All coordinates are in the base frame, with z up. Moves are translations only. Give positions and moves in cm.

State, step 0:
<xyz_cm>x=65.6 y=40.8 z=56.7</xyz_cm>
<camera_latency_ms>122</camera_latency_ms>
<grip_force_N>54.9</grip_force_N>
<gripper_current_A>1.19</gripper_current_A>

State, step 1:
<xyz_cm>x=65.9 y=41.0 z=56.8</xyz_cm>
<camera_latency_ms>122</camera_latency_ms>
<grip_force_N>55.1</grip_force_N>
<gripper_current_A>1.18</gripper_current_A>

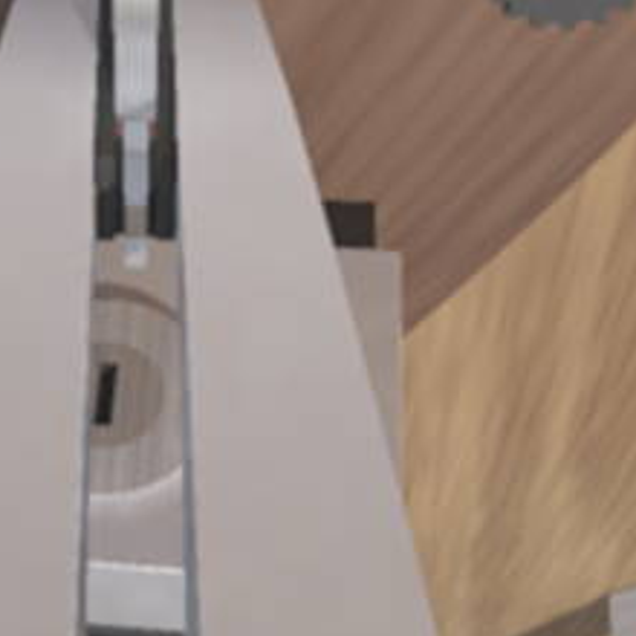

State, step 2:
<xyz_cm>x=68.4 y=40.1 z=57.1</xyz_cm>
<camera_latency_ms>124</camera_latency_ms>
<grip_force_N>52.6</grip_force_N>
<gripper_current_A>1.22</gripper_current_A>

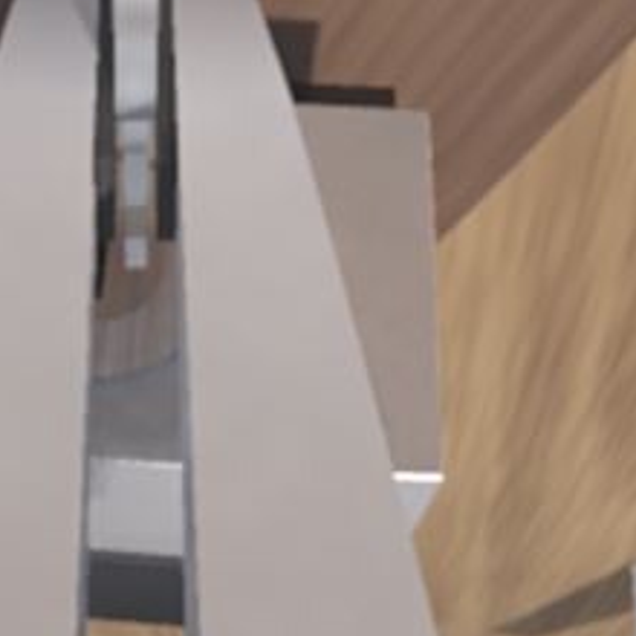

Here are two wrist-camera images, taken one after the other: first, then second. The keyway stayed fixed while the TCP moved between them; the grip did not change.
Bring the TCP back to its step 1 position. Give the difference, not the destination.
x=-2.5 y=0.9 z=-0.3

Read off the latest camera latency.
124 ms
